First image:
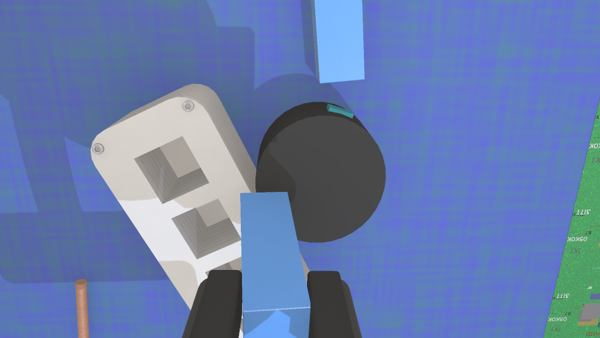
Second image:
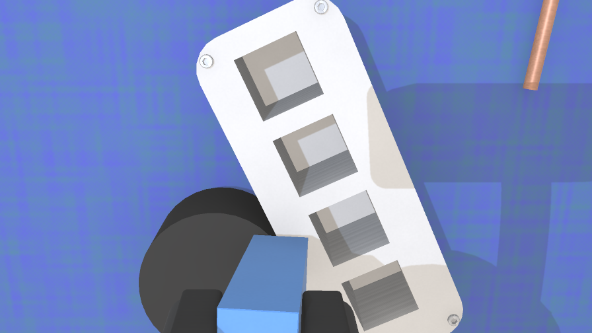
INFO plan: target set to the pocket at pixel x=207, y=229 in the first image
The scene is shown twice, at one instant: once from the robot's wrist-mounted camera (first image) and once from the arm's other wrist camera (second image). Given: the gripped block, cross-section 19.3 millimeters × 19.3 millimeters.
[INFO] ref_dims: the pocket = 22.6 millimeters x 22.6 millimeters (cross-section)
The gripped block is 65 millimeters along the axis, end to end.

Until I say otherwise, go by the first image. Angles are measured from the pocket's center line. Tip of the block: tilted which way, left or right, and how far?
6° to the left
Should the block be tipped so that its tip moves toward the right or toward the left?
Its tip should move toward the right.
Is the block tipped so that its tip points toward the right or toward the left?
Its tip points toward the left.
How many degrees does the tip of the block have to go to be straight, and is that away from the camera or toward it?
7°, away from the camera
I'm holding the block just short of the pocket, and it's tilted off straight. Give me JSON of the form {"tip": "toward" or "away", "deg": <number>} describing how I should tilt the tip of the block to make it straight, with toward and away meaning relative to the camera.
{"tip": "away", "deg": 7}
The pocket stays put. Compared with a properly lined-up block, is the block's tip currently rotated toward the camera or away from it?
The tip is rotated 7° toward the camera.
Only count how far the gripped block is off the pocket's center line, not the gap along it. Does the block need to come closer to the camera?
No.
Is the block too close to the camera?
Yes.
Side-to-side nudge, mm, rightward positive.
-22.2 mm
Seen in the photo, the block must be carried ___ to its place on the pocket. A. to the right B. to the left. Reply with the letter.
B
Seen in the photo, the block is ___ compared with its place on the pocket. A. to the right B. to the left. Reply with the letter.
A
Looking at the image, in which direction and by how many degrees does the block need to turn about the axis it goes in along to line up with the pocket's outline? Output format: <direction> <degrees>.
counterclockwise 26
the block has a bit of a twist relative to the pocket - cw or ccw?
cw
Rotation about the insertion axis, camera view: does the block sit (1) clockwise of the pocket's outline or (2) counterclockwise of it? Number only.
1
